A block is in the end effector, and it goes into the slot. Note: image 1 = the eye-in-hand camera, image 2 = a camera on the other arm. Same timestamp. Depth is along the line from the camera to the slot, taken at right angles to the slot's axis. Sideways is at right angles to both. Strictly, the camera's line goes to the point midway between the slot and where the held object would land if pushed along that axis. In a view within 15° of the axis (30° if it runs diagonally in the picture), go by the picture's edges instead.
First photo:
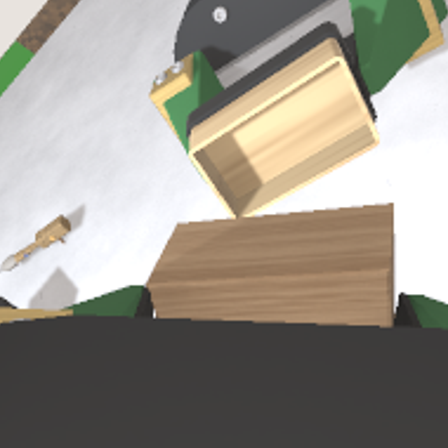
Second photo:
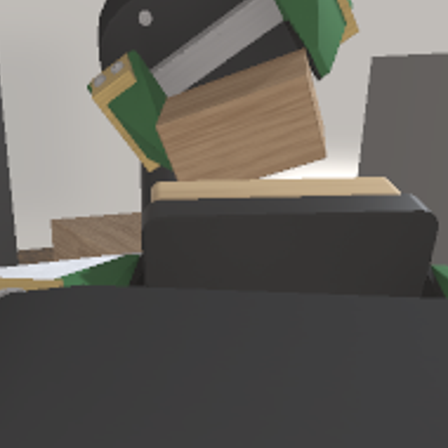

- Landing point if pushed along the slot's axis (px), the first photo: (271,135)
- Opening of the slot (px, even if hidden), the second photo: (267,245)
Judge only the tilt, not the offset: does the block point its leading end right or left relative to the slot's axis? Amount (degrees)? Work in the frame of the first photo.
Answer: Right, 12°
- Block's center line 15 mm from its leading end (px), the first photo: (276,303)
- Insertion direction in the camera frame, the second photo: [0.04, 0.57, -0.82]
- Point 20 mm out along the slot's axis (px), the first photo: (288,181)
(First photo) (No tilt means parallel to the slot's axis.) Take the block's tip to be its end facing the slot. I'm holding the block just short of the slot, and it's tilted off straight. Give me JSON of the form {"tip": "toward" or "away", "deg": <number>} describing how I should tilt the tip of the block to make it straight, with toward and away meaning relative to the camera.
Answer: {"tip": "toward", "deg": 5}
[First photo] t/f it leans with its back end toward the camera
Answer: true
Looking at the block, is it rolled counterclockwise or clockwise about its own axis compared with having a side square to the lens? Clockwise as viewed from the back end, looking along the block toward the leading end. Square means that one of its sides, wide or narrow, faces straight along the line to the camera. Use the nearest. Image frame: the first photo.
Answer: Counterclockwise
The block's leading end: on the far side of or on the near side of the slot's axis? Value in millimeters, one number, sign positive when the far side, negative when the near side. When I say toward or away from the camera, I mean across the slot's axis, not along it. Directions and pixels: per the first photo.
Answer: -4
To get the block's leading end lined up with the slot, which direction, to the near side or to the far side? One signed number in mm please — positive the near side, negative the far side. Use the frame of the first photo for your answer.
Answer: -4
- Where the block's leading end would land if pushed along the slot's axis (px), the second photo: (273,223)
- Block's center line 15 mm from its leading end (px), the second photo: (243,123)
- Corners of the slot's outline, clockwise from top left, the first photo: (192,154), (338,60), (376,141), (237,220)
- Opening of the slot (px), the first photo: (283,148)
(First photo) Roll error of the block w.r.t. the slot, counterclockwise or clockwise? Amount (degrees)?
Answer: Clockwise, 20°
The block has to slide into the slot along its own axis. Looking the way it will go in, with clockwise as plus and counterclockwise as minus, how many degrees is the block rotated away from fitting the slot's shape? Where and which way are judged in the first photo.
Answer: +20°
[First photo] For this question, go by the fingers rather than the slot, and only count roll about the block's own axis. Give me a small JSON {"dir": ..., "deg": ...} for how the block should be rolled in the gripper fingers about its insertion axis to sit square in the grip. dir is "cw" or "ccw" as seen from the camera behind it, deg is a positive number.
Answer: {"dir": "cw", "deg": 12}
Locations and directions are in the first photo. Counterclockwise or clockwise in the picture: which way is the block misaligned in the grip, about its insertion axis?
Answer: counterclockwise
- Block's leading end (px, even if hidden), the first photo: (287,264)
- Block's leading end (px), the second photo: (241,143)
